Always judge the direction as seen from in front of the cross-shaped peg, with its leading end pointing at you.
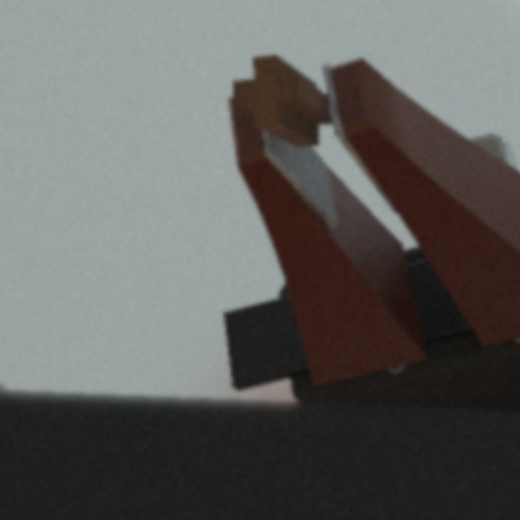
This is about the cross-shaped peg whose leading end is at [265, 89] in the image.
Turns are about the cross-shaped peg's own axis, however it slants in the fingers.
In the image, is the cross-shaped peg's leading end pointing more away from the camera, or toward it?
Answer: toward
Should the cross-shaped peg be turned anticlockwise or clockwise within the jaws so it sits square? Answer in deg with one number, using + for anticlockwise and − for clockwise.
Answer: 11
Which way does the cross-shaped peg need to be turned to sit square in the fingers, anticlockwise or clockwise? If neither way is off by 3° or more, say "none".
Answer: anticlockwise
